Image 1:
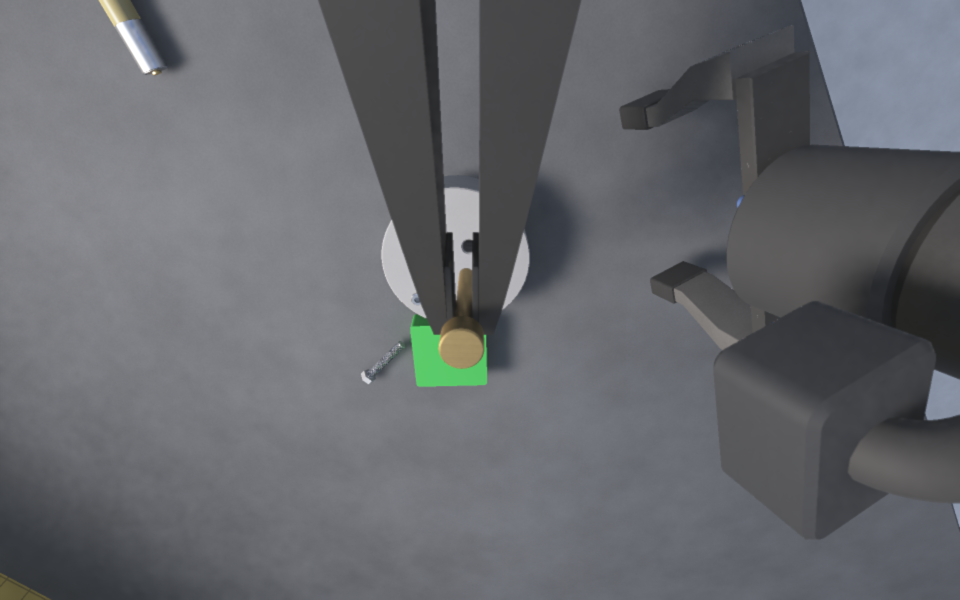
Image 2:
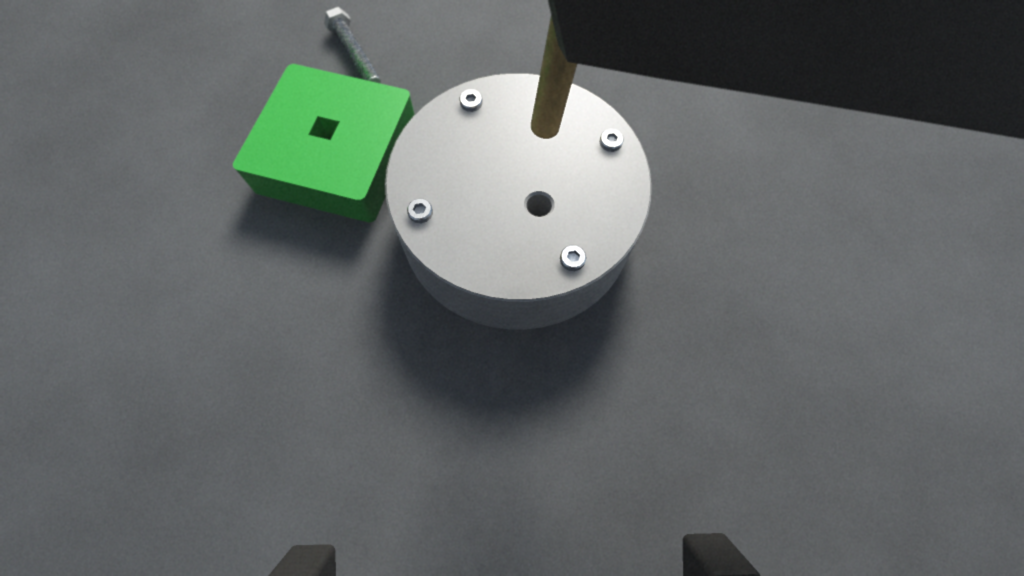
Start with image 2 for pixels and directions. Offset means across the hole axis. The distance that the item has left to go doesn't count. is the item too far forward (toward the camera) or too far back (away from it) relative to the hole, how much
too far back, 1 mm

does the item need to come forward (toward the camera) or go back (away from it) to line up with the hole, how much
forward, 1 mm

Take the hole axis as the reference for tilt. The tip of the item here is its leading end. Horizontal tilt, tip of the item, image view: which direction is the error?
Left

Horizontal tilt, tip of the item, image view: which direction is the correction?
Right

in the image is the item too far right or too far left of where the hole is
too far left

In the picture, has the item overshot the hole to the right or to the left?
It has overshot to the left.

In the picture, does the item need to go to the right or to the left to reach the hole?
It needs to go to the right.
